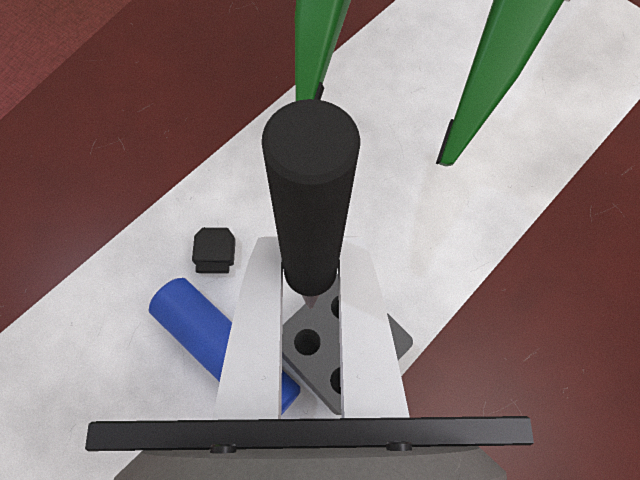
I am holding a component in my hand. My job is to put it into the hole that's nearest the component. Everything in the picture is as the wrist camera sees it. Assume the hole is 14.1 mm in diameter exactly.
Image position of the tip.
[310, 306]
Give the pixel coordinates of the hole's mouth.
[307, 342]
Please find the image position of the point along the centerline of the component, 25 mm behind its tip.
[310, 288]
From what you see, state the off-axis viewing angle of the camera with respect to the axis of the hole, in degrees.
9°
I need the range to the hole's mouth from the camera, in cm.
26.0 cm
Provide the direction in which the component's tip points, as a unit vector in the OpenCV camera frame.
[-0.02, 0.34, 0.94]
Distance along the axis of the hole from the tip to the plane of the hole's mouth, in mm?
Hard to tell from nearly end-on: probably 65 to 92 mm. A side view would settle it.
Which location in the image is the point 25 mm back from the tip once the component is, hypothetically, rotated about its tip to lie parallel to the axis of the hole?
[310, 288]
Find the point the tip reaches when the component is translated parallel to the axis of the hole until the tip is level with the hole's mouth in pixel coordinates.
[310, 342]
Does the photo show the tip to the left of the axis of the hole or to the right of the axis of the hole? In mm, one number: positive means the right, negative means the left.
1.6
